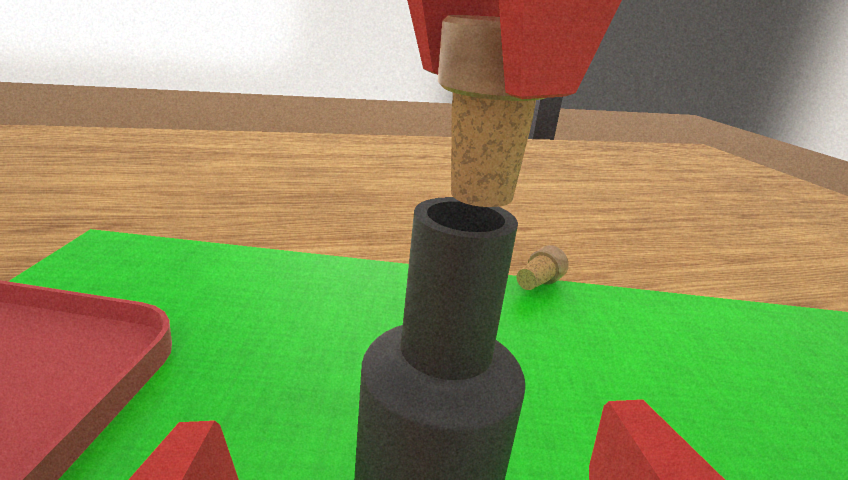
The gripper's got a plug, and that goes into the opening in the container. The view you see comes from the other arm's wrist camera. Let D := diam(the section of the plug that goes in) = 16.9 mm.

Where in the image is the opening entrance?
(465, 215)
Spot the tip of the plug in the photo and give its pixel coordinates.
(481, 195)
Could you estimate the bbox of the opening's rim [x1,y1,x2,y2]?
[427, 201, 504, 232]
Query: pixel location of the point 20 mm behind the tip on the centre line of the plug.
(492, 105)
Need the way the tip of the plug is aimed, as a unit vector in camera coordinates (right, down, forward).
[-0.06, 0.90, 0.43]
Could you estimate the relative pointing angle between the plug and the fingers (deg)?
0
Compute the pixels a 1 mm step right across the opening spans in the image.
4.5
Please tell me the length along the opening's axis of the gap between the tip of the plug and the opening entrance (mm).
4.4
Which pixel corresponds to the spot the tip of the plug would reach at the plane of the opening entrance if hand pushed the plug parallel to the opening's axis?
(479, 213)
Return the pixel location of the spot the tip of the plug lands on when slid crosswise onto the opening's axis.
(468, 197)
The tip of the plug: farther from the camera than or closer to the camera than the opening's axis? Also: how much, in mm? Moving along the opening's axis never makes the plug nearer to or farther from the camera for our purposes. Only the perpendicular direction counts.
2.8 mm farther
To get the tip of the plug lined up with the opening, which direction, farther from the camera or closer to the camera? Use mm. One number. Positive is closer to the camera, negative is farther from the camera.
+2.8
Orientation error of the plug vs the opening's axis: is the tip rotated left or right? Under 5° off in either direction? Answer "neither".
neither
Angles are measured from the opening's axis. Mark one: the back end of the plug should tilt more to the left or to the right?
right
